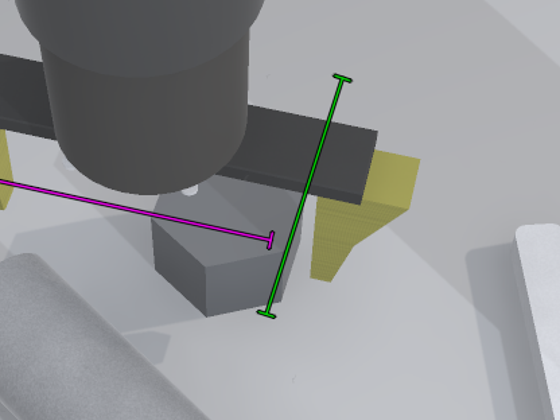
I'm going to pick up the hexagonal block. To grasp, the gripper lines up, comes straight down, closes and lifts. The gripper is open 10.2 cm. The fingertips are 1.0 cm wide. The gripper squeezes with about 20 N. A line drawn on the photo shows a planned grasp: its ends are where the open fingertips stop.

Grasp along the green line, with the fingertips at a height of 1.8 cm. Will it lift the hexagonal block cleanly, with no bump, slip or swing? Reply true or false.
false
